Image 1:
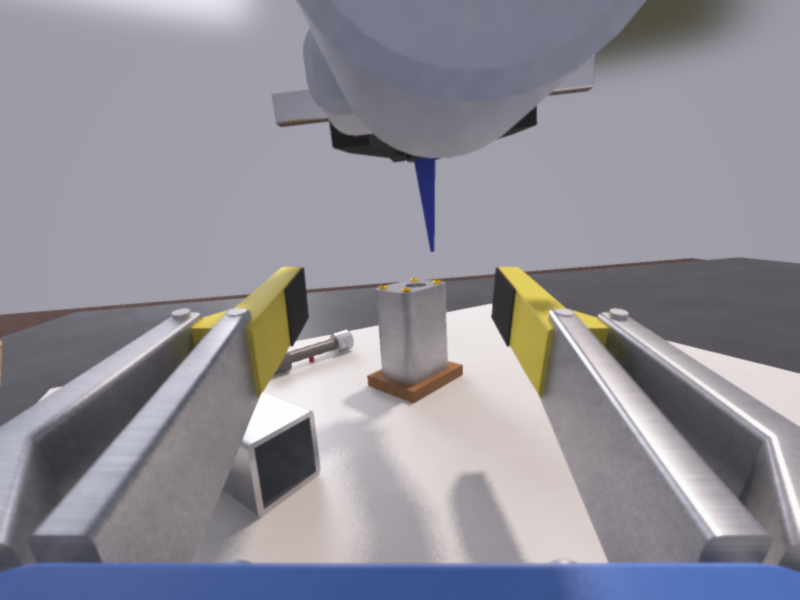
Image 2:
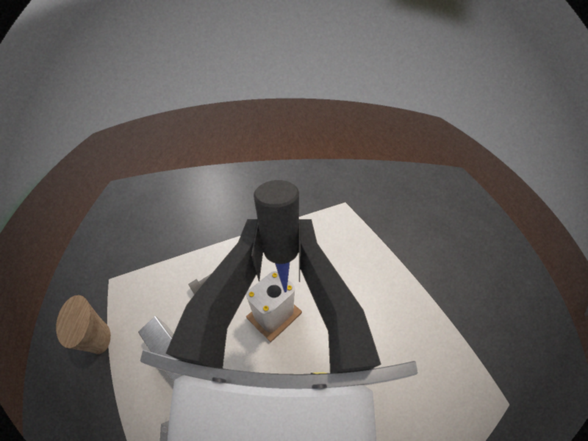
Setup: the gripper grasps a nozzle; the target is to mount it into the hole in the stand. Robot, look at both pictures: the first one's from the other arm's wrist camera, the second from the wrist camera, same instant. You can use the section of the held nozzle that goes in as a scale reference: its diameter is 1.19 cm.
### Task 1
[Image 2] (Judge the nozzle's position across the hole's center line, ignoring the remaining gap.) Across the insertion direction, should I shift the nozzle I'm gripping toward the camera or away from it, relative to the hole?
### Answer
I should shift it away from the camera.

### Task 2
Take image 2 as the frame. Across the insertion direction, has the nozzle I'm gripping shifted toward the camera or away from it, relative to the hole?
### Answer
It has shifted toward the camera.

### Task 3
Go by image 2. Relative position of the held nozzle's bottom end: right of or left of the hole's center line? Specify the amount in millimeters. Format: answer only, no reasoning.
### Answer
9.3 mm right

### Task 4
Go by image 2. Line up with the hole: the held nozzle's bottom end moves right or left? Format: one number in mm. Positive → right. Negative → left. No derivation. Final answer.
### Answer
-9.3

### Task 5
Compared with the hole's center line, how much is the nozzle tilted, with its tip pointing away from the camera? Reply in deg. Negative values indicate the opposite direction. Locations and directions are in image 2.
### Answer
-1

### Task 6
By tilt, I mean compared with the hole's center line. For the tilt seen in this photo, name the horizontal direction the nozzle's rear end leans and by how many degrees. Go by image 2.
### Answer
Left, 2°

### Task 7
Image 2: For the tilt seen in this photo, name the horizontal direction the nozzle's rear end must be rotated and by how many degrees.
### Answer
Right, 2°
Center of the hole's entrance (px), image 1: (415, 285)
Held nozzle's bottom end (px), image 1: (432, 251)
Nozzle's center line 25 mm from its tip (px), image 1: (428, 207)
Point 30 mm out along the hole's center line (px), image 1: (413, 235)
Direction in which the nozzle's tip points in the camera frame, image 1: [0.10, 0.97, 0.20]
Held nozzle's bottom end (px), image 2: (285, 291)
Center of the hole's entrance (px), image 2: (274, 291)
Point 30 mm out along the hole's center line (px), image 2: (272, 273)
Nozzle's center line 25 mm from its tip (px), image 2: (283, 274)
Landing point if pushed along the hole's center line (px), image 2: (285, 302)
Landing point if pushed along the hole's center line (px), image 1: (434, 287)

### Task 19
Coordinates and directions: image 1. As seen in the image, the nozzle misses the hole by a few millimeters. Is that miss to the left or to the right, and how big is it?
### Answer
To the right, 10.9 mm

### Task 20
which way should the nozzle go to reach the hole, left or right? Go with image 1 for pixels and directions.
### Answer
left

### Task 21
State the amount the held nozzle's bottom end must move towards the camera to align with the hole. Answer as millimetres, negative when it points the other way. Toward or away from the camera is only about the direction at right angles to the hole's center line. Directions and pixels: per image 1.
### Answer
-9.9
